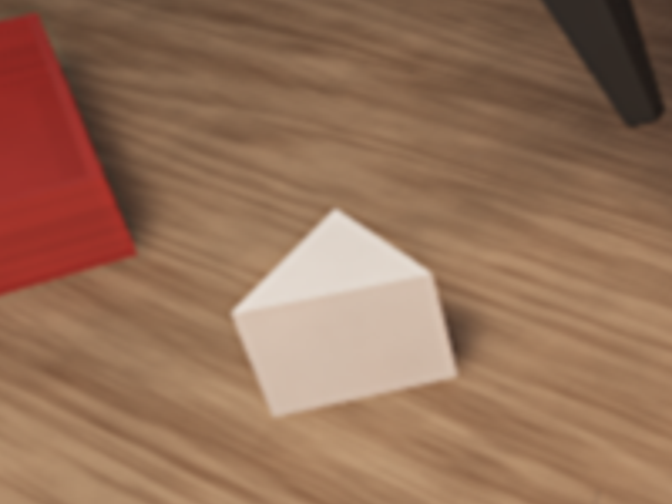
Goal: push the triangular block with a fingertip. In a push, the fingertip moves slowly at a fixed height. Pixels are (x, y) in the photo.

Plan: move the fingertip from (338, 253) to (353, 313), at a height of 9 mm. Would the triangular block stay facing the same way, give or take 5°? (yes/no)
no
